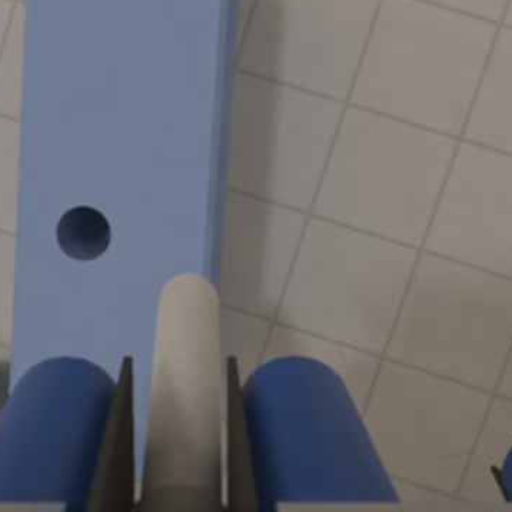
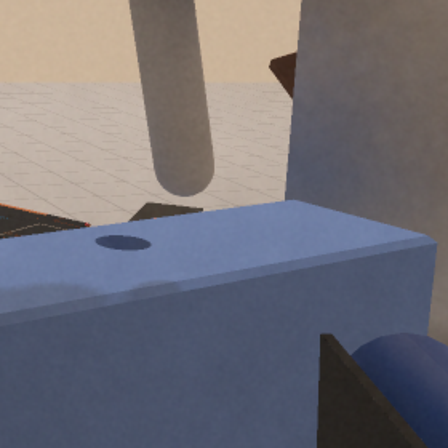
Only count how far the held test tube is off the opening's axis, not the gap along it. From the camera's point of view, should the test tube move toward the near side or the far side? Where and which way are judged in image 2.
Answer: Toward the far side.
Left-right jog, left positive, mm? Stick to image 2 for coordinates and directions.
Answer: 8.9 mm
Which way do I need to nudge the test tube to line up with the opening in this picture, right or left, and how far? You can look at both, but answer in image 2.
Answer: Left, 8.9 mm
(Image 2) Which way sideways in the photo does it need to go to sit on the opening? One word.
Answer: left
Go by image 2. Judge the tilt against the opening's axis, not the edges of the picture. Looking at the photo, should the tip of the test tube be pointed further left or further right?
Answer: It should be pointed further left.
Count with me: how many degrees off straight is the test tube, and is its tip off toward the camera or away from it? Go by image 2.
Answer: 16.5 degrees, away from the camera.
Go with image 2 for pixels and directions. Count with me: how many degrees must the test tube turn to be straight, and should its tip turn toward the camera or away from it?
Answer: 16.5 degrees, toward the camera.
